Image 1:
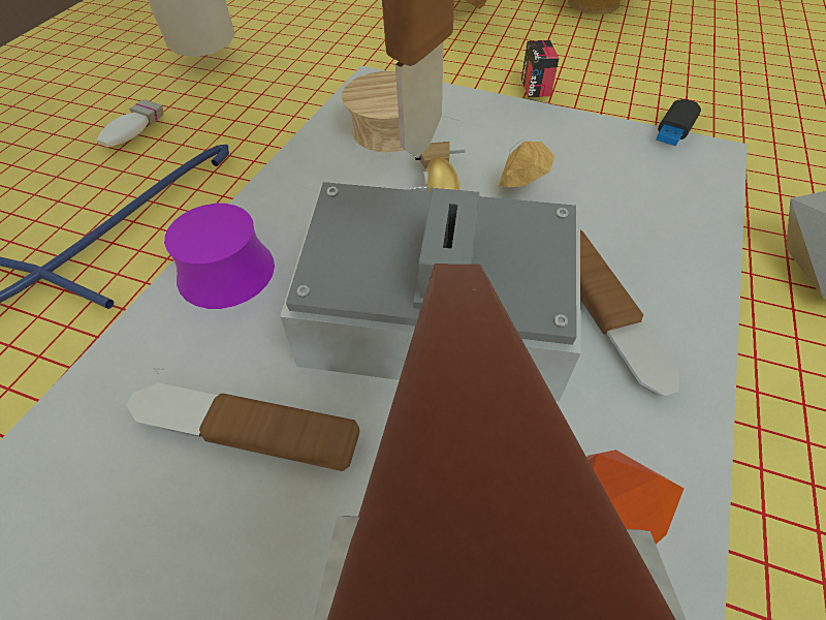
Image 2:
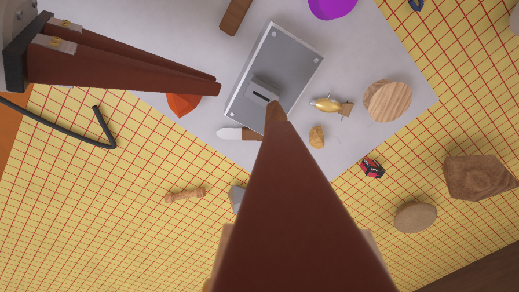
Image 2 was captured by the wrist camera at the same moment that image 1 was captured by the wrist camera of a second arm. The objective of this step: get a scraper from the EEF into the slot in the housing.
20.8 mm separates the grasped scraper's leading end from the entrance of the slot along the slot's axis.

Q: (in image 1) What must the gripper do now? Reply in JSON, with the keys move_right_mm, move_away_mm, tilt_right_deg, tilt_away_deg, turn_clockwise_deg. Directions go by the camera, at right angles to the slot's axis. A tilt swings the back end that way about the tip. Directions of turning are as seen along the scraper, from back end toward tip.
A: {"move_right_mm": 9.5, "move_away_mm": -11.8, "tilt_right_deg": 0, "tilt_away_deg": 0, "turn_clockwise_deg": -30}
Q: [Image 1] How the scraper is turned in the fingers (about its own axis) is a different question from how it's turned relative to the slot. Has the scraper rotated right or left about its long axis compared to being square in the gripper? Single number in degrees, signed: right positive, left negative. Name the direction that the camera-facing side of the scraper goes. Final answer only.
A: 31
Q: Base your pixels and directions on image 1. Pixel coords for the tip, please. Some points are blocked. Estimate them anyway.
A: (421, 151)
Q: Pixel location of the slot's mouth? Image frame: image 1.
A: (450, 225)
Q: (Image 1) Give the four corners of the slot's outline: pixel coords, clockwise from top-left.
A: (449, 203), (457, 204), (451, 248), (442, 247)
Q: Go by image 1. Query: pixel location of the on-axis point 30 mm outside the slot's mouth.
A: (454, 157)
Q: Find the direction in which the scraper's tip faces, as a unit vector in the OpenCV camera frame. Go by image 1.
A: [0.04, 0.49, 0.87]
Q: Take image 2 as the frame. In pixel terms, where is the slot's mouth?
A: (261, 96)
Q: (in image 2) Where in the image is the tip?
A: (276, 98)
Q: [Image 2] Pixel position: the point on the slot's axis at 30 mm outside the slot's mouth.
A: (259, 106)
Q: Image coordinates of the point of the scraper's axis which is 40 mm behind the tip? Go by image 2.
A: (277, 114)
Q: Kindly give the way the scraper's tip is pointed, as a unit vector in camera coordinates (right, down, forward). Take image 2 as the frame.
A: [0.07, -0.47, 0.88]
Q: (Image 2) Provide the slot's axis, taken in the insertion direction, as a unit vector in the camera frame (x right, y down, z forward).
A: [0.08, -0.47, 0.88]
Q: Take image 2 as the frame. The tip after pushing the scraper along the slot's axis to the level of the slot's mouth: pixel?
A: (276, 92)
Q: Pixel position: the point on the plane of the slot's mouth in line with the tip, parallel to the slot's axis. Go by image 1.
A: (422, 197)
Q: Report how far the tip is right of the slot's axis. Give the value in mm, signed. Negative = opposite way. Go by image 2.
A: 14.1
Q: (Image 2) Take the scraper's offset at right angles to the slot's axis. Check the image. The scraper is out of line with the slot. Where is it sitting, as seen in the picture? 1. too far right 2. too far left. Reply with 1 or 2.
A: 1
